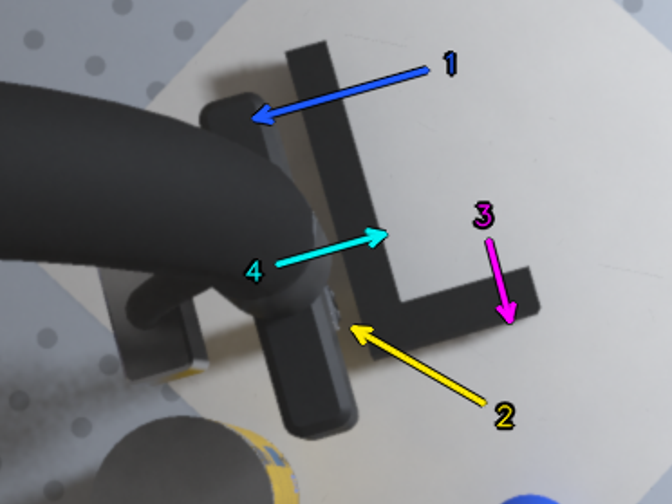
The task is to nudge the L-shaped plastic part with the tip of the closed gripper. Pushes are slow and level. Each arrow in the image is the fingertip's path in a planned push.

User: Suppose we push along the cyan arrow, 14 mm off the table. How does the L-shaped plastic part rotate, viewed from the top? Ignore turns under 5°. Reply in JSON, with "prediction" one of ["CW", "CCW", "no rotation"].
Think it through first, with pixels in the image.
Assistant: The push goes from [278, 264] to [383, 234].
In the image, it goes mostly right.
The center of mass is at [385, 233].
The push's line passes through the center of mass.
Pushing right, through the center of mass, slides it with almost no turn.
Answer: {"prediction": "no rotation"}
